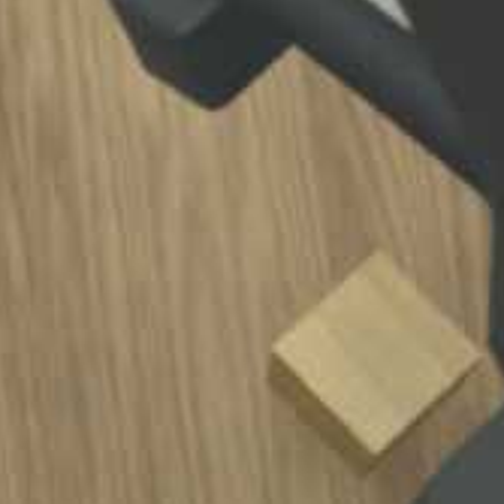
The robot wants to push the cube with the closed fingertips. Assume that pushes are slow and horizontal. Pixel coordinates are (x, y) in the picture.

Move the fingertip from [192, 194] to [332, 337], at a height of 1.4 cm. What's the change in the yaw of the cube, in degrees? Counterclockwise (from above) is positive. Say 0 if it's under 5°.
0
